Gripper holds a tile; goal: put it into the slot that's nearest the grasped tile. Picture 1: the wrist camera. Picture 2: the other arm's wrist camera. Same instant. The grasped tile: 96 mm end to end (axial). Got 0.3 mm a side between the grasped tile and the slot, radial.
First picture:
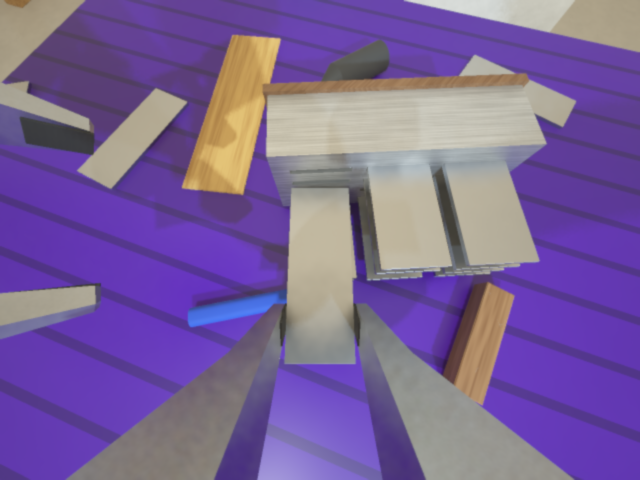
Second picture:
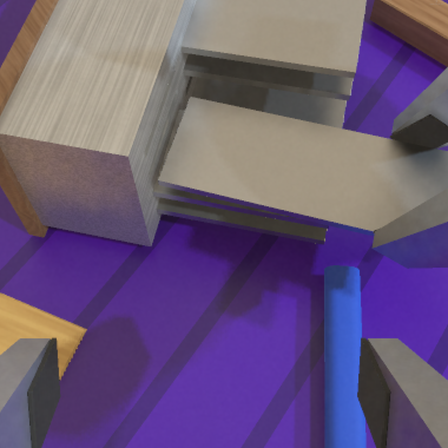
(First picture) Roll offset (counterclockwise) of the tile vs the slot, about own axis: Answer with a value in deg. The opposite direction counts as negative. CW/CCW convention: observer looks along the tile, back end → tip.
0

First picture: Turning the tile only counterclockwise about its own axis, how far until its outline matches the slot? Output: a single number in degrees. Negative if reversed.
0

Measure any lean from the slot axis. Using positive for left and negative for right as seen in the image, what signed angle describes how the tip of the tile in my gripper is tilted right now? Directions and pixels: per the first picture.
-3°

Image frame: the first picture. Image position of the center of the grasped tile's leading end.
(319, 189)

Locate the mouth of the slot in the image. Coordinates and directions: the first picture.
(321, 182)

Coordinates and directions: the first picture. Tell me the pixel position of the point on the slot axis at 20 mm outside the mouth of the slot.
(323, 212)

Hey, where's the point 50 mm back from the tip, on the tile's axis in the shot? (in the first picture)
(319, 270)

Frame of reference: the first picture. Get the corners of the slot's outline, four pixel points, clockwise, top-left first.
(291, 181), (350, 179), (349, 182), (292, 185)

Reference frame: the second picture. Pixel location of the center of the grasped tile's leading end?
(174, 139)

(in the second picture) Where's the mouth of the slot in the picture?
(164, 131)

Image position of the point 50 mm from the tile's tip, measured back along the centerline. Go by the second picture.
(326, 173)

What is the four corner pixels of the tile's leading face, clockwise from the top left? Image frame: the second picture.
(190, 96), (190, 101), (158, 184), (157, 180)

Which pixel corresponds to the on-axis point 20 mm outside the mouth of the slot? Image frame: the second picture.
(223, 141)

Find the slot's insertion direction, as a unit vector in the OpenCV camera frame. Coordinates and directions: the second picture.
[-0.97, -0.17, 0.15]

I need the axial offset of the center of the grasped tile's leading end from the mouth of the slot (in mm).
3.7 mm

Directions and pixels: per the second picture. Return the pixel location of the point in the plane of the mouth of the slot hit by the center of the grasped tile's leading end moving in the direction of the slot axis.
(163, 137)

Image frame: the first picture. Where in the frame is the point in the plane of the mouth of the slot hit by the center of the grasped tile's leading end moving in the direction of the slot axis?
(319, 183)

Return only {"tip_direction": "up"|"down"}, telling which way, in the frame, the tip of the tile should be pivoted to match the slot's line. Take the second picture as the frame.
{"tip_direction": "down"}

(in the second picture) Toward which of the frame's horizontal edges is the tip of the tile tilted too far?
Toward the top edge
